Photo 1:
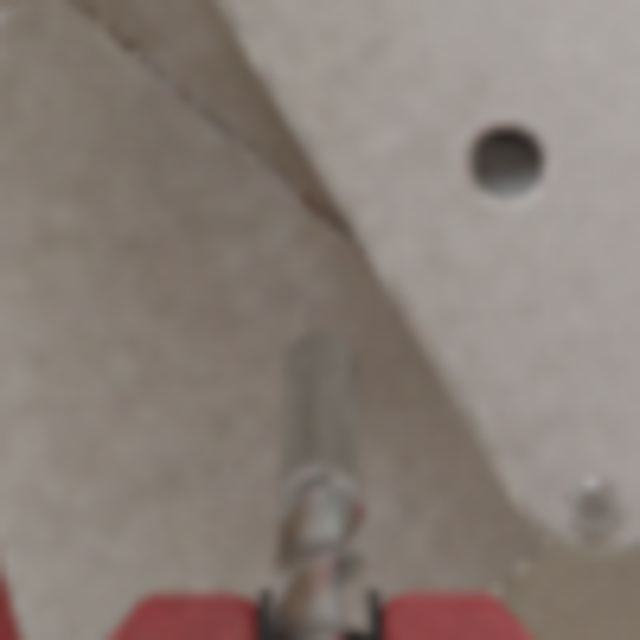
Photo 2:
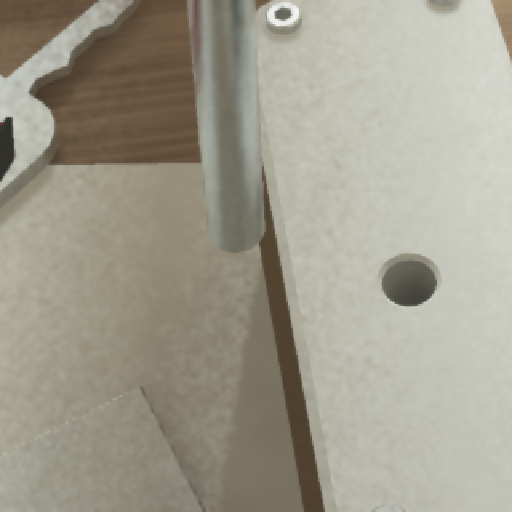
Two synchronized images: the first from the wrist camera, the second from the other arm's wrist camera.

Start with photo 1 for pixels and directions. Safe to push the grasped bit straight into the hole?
No. Tilt the grasped bit's back end 4° left and 3° down in the image, pivoting on its leading end. Shift the grasped bit 1.26 cm right and 1.06 cm up in the image. Then guide it straight in.
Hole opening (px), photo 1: [507, 165]
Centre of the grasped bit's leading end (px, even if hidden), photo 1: [320, 367]
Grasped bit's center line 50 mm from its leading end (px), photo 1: [320, 594]
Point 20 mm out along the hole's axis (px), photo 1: [501, 232]
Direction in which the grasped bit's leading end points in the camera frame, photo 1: [0.00, -0.29, 0.96]
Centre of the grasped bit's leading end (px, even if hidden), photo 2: [236, 232]
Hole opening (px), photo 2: [409, 280]
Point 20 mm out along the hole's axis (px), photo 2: [400, 162]
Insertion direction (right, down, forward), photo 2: [0.07, 0.65, 0.76]
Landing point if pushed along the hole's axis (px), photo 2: [258, 332]
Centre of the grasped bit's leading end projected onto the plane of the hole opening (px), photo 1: [338, 298]
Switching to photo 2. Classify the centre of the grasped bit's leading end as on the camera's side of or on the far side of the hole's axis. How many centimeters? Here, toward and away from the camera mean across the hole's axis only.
Camera's side, 0.35 cm
